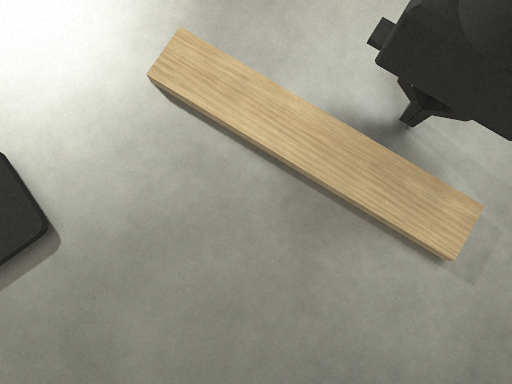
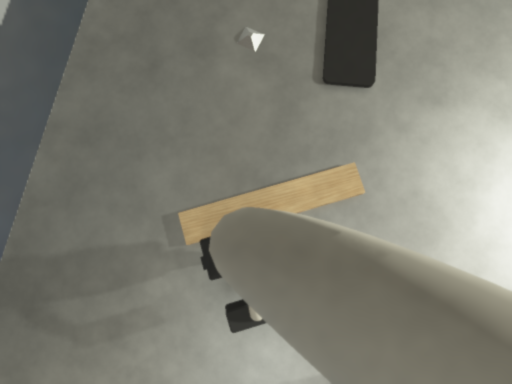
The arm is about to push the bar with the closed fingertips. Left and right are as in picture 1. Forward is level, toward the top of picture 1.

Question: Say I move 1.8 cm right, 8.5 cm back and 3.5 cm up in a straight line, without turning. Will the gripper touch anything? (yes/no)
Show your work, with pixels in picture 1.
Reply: Path of the gripper's tip: (409, 116) to (470, 237)
Height above the table: 0.4 cm to 3.9 cm
Nothing is in the way.
Answer: no
